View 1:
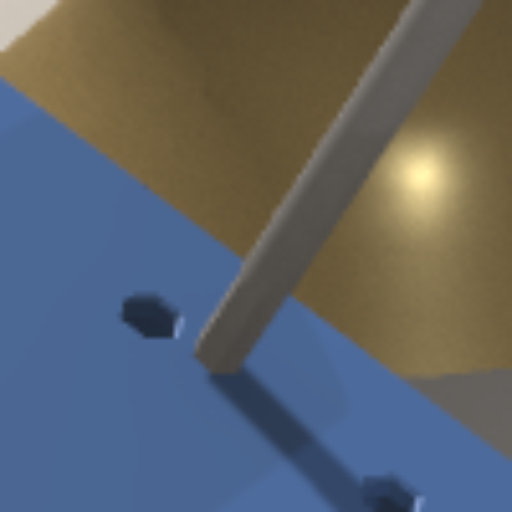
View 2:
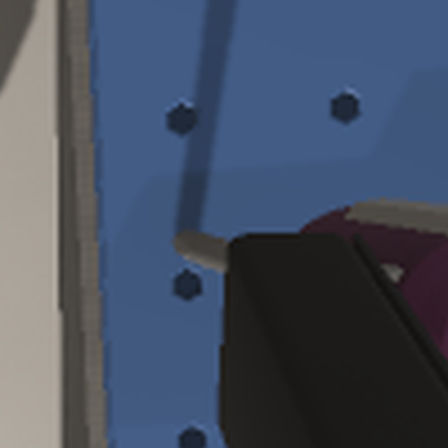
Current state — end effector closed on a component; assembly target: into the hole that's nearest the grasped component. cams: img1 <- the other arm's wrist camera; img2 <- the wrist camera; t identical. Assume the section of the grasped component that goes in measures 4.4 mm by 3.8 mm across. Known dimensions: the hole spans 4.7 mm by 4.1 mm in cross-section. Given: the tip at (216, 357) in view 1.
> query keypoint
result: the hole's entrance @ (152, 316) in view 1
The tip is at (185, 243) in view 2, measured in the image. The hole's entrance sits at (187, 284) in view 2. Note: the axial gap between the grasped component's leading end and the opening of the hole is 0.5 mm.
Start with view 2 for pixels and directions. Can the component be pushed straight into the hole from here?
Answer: No. Swing the component's back end 10 degrees toward the bottom of the picture, pivoting on its tip. Roll it 3 degrees anticlockwise, as seen from its back end. Shift the component 0.06 cm to the right and 0.63 cm toward the bottom of the picture. Then slide it straight in.
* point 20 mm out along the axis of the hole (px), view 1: (217, 132)
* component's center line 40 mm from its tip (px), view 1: (426, 33)
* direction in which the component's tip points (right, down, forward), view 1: [-0.51, 0.56, 0.66]
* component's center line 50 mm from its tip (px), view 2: (271, 270)
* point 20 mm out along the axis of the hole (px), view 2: (218, 321)
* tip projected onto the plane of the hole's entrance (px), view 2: (185, 242)
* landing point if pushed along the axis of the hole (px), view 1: (214, 361)
